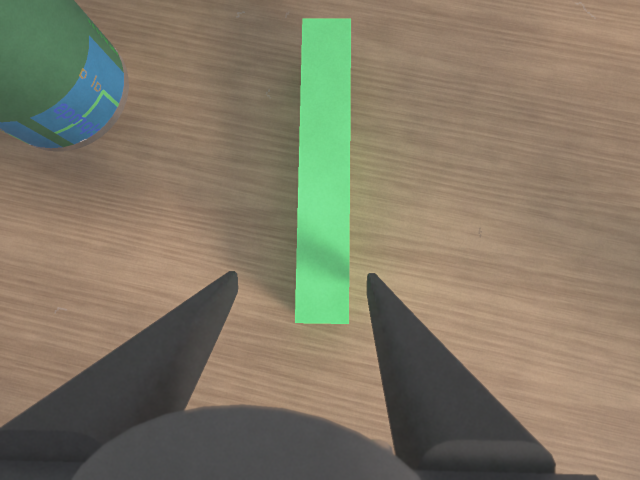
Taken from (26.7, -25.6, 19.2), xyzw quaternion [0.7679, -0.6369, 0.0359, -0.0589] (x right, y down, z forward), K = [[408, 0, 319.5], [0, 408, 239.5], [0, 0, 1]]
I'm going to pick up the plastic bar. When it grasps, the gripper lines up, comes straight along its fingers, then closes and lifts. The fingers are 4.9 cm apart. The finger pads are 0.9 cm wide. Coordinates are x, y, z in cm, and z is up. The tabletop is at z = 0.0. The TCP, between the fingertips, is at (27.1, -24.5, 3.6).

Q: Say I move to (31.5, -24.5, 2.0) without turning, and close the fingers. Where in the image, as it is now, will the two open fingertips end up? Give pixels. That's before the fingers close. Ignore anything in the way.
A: (266, 180) and (379, 182)

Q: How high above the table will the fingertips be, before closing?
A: 2.0 cm

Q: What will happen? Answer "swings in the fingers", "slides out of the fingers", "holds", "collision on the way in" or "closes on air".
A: holds

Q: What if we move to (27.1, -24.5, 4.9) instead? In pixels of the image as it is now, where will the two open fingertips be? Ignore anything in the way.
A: (229, 280) and (369, 282)
